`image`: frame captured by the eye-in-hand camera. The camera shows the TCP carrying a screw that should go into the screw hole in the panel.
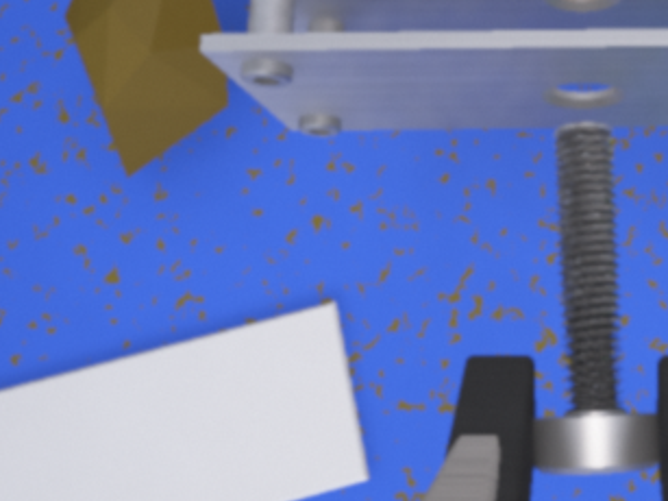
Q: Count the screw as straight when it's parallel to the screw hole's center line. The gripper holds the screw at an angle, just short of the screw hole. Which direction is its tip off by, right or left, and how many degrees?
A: Left, 2 degrees

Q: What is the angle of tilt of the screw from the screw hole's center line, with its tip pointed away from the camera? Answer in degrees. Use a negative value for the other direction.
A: 0

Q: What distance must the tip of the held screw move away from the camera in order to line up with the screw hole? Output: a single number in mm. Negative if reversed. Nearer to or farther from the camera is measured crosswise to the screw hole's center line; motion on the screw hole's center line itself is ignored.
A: -5.0

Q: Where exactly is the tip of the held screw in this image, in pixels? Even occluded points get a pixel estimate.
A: (583, 129)

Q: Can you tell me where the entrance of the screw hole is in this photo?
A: (583, 96)

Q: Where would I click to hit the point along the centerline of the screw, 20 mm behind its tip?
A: (589, 283)

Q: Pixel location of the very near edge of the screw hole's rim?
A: (583, 86)

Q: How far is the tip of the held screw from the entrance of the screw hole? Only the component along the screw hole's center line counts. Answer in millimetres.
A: 3.0 mm

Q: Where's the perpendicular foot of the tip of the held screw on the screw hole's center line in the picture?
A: (583, 119)

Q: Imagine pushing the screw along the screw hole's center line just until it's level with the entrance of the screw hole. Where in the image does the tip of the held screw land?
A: (583, 107)
